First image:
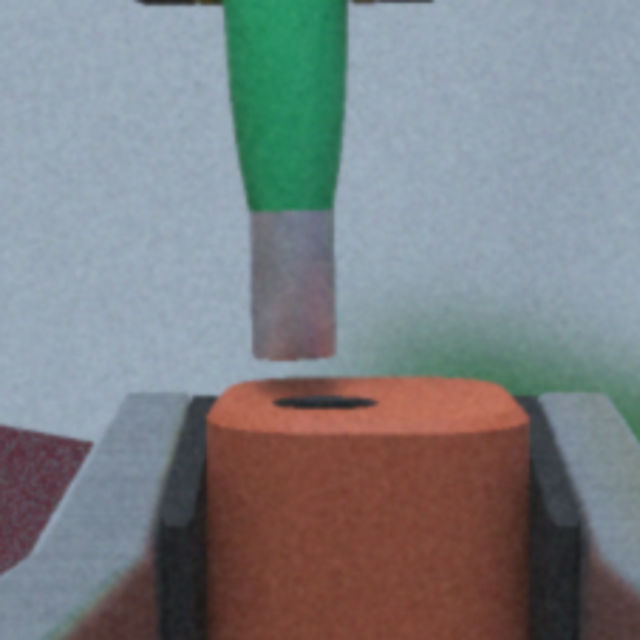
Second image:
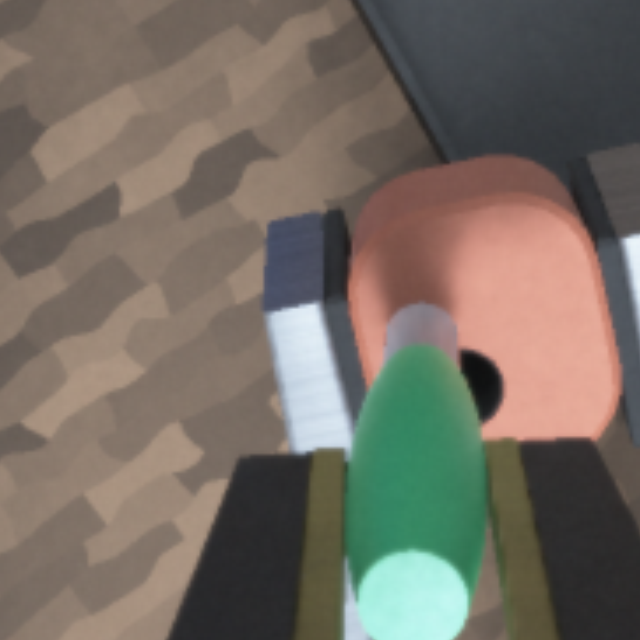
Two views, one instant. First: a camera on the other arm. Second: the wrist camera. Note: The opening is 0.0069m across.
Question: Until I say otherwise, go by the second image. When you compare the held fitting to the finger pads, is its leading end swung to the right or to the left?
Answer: Right

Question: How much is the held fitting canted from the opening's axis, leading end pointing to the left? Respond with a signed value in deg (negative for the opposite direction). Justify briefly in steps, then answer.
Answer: Leading end at (421, 337)
30 mm back along its center line: (416, 486)
If it were straight, that would be at (429, 486)
The difference has a component of 13.1 px to the left
At about 14.97 px/mm, that's 13.1 / 14.97 = 0.9 mm
Its rear end leans asin(0.9 / 30) = 2° that way, so its leading end points to the right
Answer: -2

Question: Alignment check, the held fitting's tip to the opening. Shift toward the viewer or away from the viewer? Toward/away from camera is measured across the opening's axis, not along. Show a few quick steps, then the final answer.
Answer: The second image: leading end at (421, 337), opening at (462, 389)
The first image: leading end at (294, 356), opening at (325, 402)
Let g be the gap along the axis, d the offset away from the second image's camera, and s the offset to the right in the second image
s ≈ -3.1 mm
In the second image it looks -4.7 mm out along the axis: 0.36 g + 0.93 d + 0.03 s = -4.7
In the first image it looks 3.3 mm out along the axis: 0.99 g - 0.13 d - 0.02 s = 3.3
Solving: g = 2.5 mm, d = -5.9 mm
Answer: Away
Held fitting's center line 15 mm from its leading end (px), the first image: (289, 152)
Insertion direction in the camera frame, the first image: [0.00, 1.00, -0.08]
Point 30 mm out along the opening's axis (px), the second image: (480, 548)
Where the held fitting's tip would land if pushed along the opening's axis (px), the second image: (421, 327)
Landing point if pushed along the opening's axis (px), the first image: (294, 391)
